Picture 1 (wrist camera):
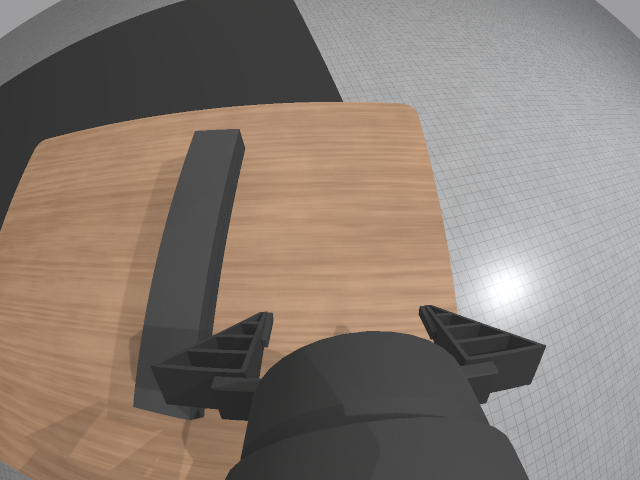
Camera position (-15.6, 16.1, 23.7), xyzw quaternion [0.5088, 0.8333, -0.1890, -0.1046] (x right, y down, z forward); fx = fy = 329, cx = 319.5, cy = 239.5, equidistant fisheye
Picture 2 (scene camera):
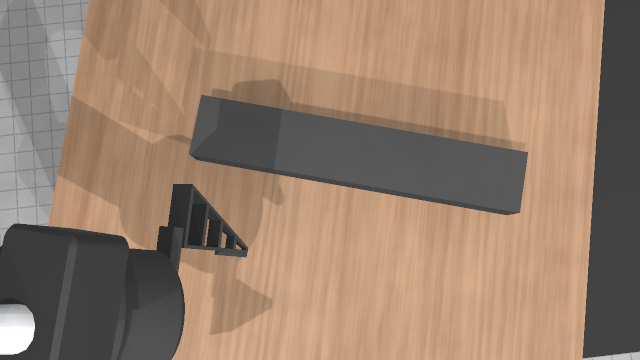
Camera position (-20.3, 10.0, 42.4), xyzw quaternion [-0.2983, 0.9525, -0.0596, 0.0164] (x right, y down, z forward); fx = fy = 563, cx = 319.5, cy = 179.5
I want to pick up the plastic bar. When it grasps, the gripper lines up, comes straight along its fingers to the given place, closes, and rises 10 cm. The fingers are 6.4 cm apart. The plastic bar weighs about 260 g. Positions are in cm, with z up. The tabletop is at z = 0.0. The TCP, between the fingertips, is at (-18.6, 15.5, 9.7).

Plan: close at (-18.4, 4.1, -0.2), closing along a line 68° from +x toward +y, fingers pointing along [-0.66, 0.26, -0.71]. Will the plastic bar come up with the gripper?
No.
